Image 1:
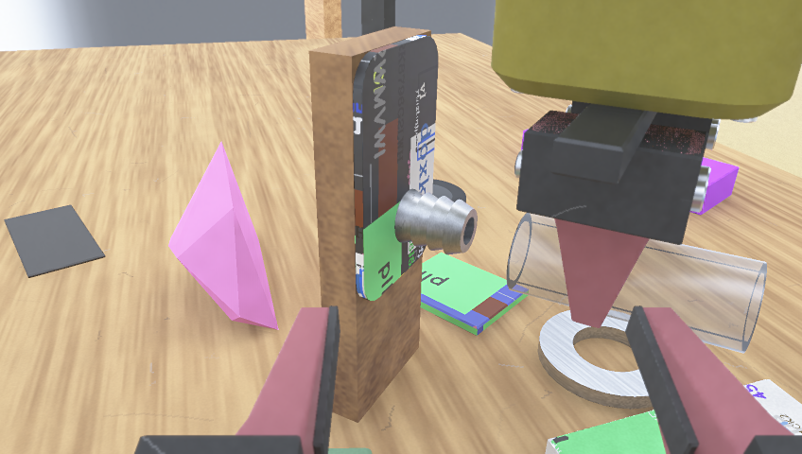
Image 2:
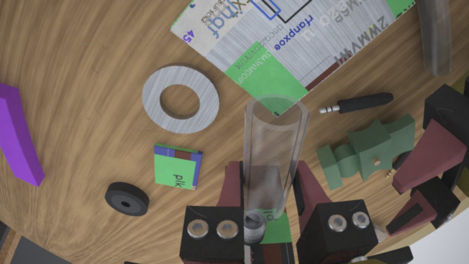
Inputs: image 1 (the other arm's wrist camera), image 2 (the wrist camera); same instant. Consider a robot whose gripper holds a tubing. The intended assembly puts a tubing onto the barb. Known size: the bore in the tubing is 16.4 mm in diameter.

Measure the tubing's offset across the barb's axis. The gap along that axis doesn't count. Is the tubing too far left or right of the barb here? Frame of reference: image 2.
right
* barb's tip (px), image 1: (469, 230)
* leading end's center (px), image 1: (519, 251)
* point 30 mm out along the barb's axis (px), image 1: (577, 257)
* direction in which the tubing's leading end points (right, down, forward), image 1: [-0.89, -0.22, 0.41]
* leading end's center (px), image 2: (263, 203)
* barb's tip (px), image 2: (252, 219)
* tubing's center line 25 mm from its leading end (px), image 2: (269, 170)
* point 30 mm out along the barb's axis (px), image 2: (256, 186)
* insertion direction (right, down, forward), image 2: [0.00, 0.78, 0.63]
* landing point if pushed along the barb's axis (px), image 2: (260, 219)
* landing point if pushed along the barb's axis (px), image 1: (463, 236)
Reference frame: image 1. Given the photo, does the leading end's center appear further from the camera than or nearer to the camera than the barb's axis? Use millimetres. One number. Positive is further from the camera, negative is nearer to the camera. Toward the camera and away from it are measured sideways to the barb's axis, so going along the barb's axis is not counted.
-4
